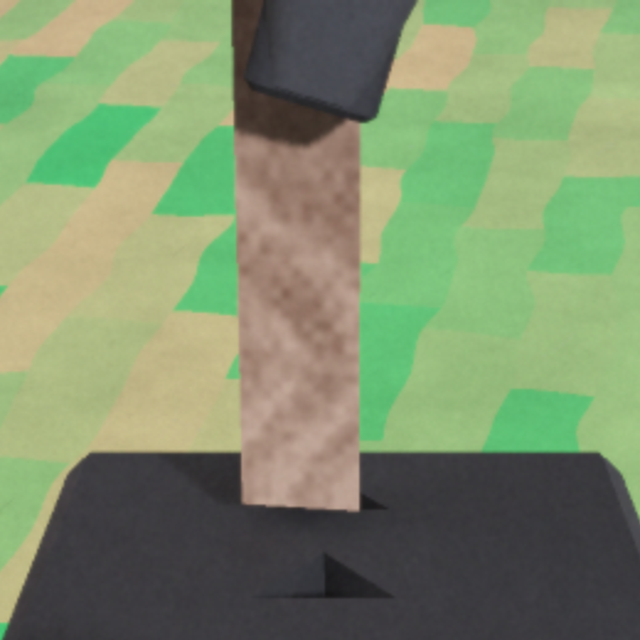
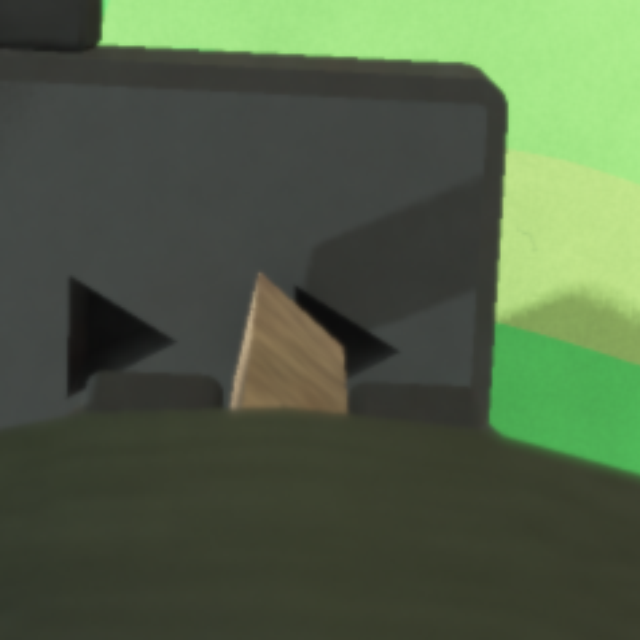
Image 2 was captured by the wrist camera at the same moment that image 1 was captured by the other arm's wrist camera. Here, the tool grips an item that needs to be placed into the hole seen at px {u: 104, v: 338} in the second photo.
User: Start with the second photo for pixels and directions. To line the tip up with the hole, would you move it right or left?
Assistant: left

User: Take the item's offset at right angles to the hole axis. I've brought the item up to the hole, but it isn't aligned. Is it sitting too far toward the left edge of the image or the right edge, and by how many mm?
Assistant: The right edge, 12.2 mm

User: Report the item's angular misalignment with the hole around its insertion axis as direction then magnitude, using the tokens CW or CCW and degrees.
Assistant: CW 10.2

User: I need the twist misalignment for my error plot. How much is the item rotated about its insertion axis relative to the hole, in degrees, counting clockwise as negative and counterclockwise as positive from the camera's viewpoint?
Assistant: -10.2°

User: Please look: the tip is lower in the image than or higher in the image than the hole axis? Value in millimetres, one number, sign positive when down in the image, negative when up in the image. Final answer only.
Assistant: -0.6
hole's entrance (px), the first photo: (323, 582)
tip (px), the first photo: (307, 495)
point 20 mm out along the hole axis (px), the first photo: (321, 259)
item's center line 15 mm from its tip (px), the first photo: (305, 273)
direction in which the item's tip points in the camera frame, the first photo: [0.00, 0.91, 0.41]
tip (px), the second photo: (279, 333)
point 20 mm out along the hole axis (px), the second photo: (74, 405)
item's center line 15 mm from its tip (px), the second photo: (276, 381)
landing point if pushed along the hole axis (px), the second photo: (279, 329)
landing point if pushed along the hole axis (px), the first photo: (307, 514)

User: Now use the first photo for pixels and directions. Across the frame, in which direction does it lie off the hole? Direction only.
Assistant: left
